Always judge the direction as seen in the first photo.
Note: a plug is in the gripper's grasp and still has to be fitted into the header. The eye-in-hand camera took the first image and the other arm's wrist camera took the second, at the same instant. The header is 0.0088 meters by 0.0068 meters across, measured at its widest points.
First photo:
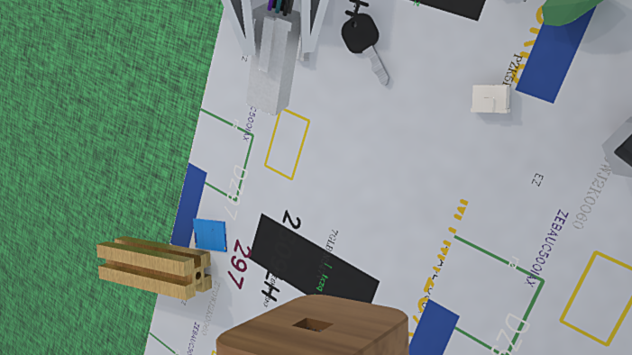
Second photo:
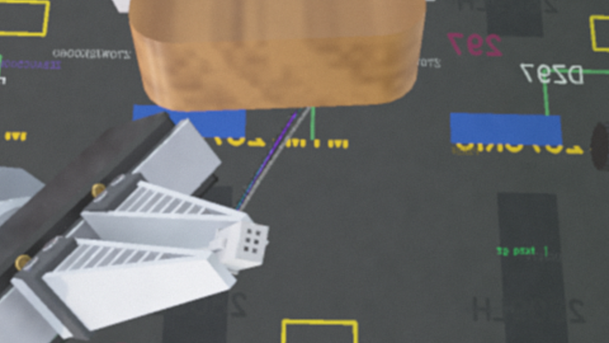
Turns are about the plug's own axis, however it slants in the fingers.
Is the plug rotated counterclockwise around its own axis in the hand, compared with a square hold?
no
